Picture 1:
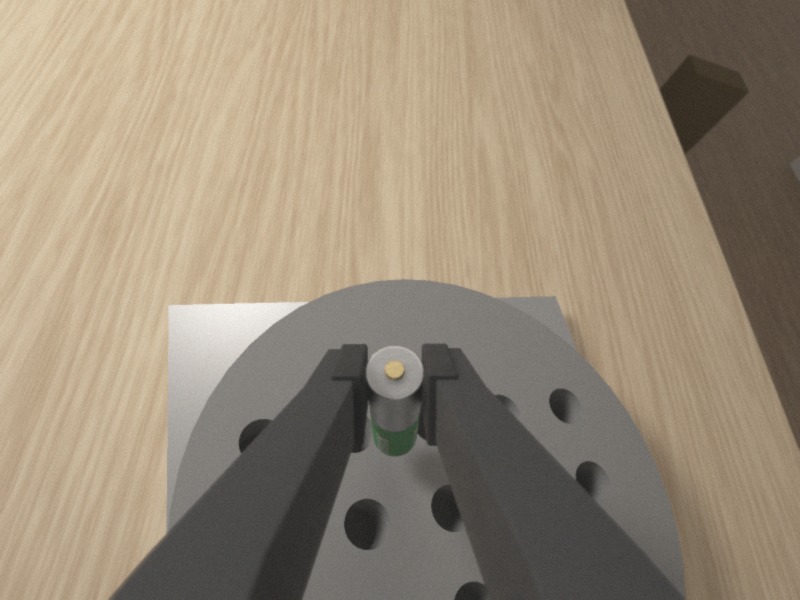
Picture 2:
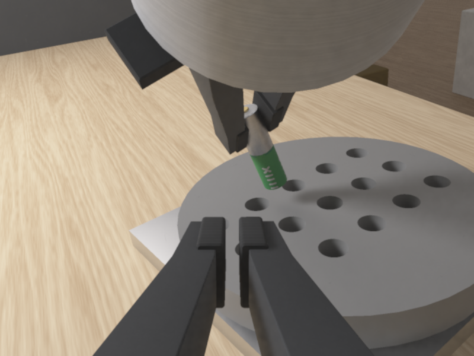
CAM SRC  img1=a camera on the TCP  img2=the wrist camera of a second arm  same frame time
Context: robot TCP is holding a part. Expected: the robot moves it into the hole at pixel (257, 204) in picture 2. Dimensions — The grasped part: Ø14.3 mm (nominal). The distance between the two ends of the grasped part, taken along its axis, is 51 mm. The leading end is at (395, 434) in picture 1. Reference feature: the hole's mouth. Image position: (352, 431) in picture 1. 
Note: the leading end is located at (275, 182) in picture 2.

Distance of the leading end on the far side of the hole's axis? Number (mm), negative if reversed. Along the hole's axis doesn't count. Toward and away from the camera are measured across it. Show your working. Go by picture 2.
Picture 2: leading end at (275, 182), hole at (257, 204)
Picture 1: leading end at (395, 434), hole at (352, 431)
Let g be the gap along the axis, d the offset away from picture 2's camera, and s the offset to the right in picture 2
s ≈ 12.0 mm
In picture 2 it looks 11.7 mm out along the axis: 0.85 g + 0.53 d - 0.01 s = 11.7
In picture 1 it looks 7.4 mm out along the axis: 0.36 g + 0.92 d + 0.13 s = 7.4
Solving: g = 13.2 mm, d = 1.2 mm
Answer: 1.2

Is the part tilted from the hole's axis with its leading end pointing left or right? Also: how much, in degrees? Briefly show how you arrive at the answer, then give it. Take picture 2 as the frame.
Leading end at (275, 182)
30 mm back along its center line: (257, 141)
If it were straight, that would be at (272, 134)
The difference has a component of 14.6 px left
At about 1.82 px/mm, that's 14.6 / 1.82 = 8.0 mm
Its top leans asin(8.0 / 30) = 15° that way, so its leading end points right
Answer: 15° right

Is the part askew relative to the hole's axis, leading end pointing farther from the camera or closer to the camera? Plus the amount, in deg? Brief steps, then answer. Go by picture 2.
If it were straight, the part would be seen about 61° from end-on
It's seen about 54° from end-on
Its top leans 61 - 54 = 7° closer to the camera, so its leading end points farther from the camera
Answer: 7° farther

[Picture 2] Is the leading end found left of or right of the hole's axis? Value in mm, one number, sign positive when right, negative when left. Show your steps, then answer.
Leading end at (275, 182), hole at (257, 204)
Gap along the axis ≈ 13.3 mm
Pushed straight in, it lands at (277, 201)
Its miss has a component of 20.1 px right
Scale that way ≈ 1.67 px/mm
Offset = 20.1 / 1.67 = 12.0 mm
Answer: 12.0
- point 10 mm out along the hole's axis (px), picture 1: (359, 422)
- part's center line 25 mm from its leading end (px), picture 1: (394, 407)
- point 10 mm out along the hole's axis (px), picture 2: (255, 189)
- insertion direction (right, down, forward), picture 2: [0.11, 0.87, 0.48]
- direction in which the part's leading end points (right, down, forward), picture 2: [0.37, 0.75, 0.55]
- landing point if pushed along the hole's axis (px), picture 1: (383, 446)

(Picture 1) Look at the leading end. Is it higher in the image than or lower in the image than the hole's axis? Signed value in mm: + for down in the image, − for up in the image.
4.2
